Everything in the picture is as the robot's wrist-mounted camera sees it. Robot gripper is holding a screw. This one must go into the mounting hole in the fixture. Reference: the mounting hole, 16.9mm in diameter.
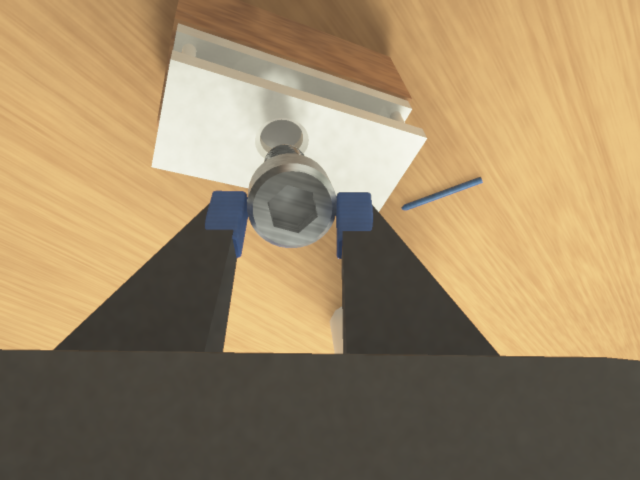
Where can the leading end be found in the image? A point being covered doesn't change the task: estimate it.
[285, 165]
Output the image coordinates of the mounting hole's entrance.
[282, 141]
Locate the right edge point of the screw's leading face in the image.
[304, 162]
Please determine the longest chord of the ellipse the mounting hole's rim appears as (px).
44 px
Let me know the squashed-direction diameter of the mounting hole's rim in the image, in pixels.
37 px
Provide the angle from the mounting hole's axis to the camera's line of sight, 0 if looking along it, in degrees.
35°
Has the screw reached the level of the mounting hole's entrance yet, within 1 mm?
No
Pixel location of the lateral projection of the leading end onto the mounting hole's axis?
[285, 168]
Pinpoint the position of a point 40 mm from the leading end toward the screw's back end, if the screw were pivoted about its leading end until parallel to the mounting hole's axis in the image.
[295, 247]
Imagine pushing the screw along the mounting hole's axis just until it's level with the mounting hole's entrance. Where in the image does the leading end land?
[281, 138]
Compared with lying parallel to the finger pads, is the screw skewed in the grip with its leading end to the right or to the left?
Left
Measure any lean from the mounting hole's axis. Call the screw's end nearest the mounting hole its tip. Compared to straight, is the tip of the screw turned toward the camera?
No
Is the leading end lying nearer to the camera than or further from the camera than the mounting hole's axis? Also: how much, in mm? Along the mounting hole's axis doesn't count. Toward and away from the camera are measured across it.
Nearer, 1.5 mm
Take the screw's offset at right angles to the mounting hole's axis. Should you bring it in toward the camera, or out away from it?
Out away from it
